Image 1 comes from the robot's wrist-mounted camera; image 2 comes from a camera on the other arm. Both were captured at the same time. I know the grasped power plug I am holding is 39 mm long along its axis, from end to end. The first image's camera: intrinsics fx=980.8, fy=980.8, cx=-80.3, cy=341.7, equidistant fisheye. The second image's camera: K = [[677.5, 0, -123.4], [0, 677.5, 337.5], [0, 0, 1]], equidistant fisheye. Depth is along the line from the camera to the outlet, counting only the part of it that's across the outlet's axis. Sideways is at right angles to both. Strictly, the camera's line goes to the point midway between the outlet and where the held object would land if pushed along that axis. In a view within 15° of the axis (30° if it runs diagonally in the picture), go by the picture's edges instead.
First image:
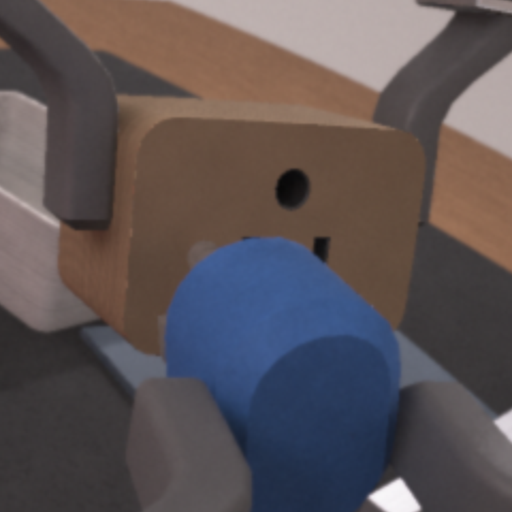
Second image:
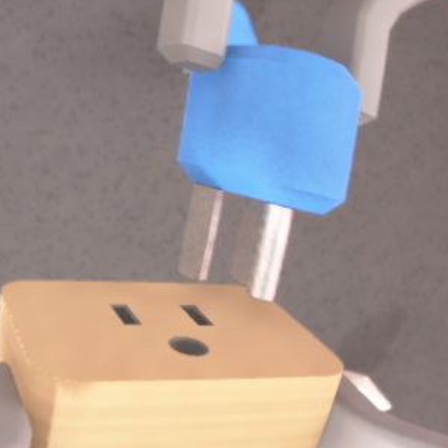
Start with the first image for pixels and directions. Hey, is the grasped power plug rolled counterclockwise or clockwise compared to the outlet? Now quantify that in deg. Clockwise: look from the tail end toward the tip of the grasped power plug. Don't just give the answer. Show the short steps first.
Across its tip, its midline runs from x=156, y=302 to x=250, y=284
Matched to the outlet, that would run from x=156, y=292 to x=249, y=294
So it's rolled about 12° counterclockwise
So: Counterclockwise, 12°

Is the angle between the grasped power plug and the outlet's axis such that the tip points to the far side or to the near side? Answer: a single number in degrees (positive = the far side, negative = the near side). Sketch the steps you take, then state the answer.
Tip at x=203, y=293
30 mm back along its center line: x=287, y=399
If it were straight, that would be at x=316, y=370
The difference has a component of 9.1 px to the near side
At about 6.62 px/mm, that's 9.1 / 6.62 = 1.4 mm
Its tail end leans asin(1.4 / 30) = 3° that way, so its tip points to the far side
So: +3

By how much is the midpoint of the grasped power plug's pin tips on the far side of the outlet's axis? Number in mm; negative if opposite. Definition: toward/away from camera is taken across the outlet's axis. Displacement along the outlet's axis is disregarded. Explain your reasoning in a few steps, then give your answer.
The first image: tip at x=203, y=293, outlet at x=288, y=228
The second image: tip at x=236, y=288, outlet at x=173, y=328
Let g be the gap along the axis, d the offset away from the first image's camera, and s the offset downward in the first image
s ≈ 14.2 mm
In the first image it looks -7.2 mm out along the axis: 0.57 g + 0.82 d - 0.07 s = -7.2
In the second image it looks 8.9 mm out along the axis: 0.92 g - 0.02 d + 0.39 s = 8.9
Solving: g = 3.4 mm, d = -10.0 mm
So: -10.0

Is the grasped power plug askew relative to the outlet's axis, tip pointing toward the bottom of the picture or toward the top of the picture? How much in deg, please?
Up, 9°

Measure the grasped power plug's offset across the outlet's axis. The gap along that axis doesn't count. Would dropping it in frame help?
No
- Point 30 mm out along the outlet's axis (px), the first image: x=411, y=287
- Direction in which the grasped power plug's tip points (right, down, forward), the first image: [-0.07, -0.45, 0.89]
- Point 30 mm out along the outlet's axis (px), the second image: x=204, y=132
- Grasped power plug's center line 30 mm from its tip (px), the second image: x=269, y=112
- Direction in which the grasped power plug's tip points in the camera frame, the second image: [-0.11, 0.94, 0.33]
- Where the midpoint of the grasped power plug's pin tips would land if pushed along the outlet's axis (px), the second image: x=232, y=307
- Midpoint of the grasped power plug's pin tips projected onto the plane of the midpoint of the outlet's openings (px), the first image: x=193, y=286
